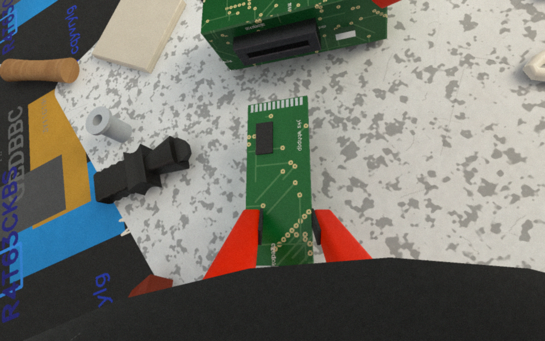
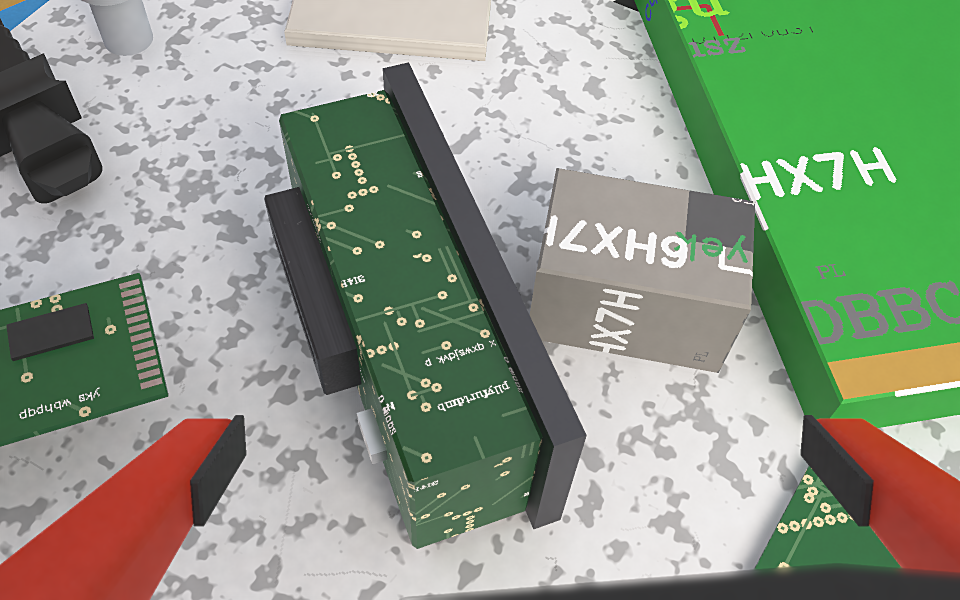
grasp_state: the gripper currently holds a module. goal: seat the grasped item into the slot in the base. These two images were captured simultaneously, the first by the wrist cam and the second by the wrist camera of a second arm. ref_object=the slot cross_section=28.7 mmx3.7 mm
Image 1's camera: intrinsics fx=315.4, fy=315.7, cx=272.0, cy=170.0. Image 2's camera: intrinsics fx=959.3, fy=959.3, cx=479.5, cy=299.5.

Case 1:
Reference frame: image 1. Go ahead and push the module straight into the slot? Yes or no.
Yes. It's lined up and straight, so slide it straight in.
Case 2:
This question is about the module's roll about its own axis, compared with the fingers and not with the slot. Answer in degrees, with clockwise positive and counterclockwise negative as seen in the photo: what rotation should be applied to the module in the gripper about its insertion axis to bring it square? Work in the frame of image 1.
+19°
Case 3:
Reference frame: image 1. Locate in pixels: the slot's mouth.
[277, 50]
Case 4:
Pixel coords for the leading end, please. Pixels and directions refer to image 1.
[277, 101]
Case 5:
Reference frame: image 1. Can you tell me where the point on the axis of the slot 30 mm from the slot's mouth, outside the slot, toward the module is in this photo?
[277, 110]
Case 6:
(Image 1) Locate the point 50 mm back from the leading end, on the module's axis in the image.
[277, 217]
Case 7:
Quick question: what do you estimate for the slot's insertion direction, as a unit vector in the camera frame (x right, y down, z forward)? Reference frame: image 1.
[0.00, -0.96, 0.28]
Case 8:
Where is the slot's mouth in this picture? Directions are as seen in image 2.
[293, 293]
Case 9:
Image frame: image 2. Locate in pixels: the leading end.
[153, 332]
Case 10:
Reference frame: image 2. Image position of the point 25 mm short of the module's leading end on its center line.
[8, 373]
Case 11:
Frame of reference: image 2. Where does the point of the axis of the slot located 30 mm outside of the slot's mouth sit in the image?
[128, 339]
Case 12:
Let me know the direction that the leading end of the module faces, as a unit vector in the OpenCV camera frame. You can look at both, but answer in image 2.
[0.93, -0.28, 0.22]
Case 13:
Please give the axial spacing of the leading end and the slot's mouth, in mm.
25.6 mm
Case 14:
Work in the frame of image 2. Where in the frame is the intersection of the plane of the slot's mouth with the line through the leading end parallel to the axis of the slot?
[293, 293]
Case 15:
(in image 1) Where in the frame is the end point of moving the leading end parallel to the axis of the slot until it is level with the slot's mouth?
[276, 50]
